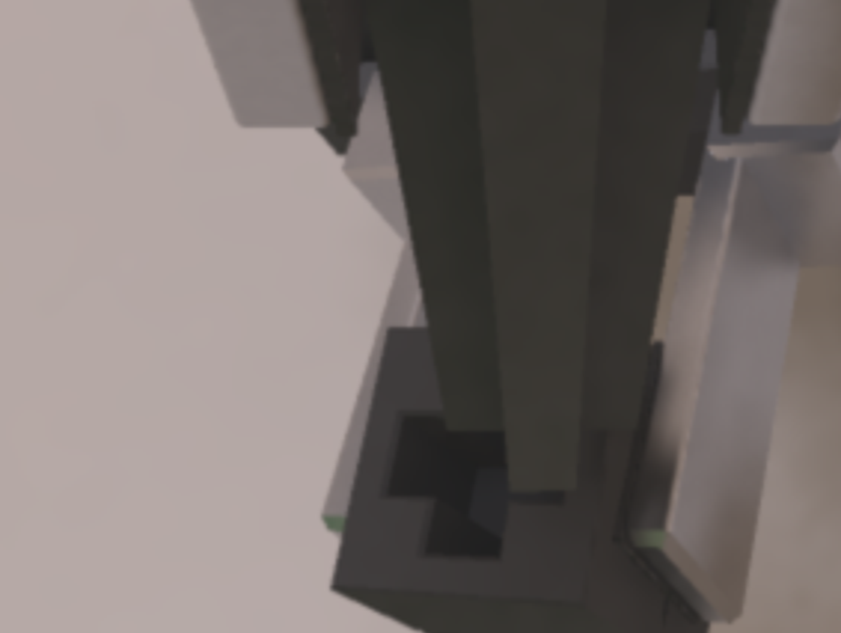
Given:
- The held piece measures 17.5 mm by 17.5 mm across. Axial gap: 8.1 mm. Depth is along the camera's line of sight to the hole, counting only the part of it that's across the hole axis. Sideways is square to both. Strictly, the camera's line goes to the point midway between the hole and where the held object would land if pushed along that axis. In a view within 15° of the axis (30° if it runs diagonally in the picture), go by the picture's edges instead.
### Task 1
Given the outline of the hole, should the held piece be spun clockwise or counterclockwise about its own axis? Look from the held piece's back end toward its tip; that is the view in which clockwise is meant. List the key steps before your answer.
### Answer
Across its tip, its midline runs from [447, 400] to [635, 398]
Matched to the hole, that would run from [449, 384] to [634, 413]
So it's rolled about 10° counterclockwise
Final answer: clockwise
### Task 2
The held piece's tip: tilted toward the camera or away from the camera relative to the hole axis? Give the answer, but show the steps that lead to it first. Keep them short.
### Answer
Tip at [541, 399]
50 mm back along its center line: [539, 162]
If it were straight, that would be at [229, 144]
The difference has a component of 206.5 px toward the camera
At about 11.11 px/mm, that's 206.5 / 11.11 = 18.6 mm
Its back end leans asin(18.6 / 50) = 22° that way, so its tip points away from the camera
Final answer: away
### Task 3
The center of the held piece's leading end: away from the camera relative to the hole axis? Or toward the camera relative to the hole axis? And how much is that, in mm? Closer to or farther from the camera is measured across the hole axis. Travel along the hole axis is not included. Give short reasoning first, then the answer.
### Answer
Tip at [541, 399], hole at [477, 455]
Gap along the axis ≈ 8.1 mm
Pushed straight in, it lands at [577, 428]
Its miss has a component of 63.4 px toward the camera
Scale that way ≈ 8.57 px/mm
Offset = 63.4 / 8.57 = 7.4 mm
Final answer: 7.4 mm toward
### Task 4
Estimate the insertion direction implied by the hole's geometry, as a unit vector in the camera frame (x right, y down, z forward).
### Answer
[0.41, 0.42, 0.81]
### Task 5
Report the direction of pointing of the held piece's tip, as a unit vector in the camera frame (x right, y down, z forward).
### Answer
[-0.02, 0.39, 0.92]
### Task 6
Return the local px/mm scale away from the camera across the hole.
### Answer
8.4
